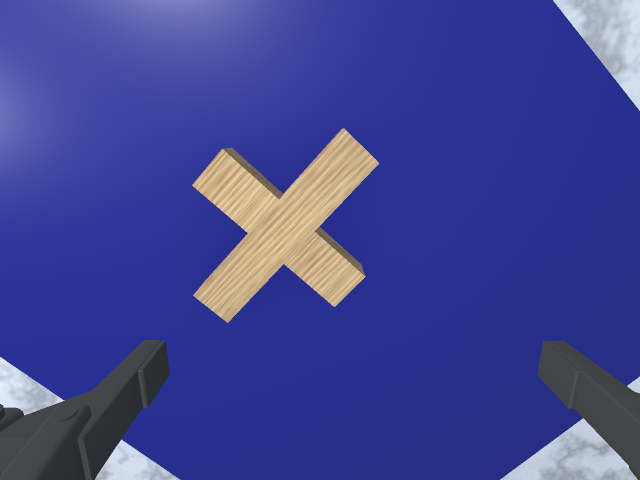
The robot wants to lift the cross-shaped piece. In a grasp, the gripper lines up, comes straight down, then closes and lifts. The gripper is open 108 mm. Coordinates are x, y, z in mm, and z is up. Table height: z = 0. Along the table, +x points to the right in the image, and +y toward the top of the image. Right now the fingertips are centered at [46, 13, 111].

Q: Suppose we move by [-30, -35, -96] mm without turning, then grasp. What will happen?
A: A finger catches its edge, and pushes it aside.

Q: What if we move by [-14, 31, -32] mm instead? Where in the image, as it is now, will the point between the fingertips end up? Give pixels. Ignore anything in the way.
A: [308, 226]
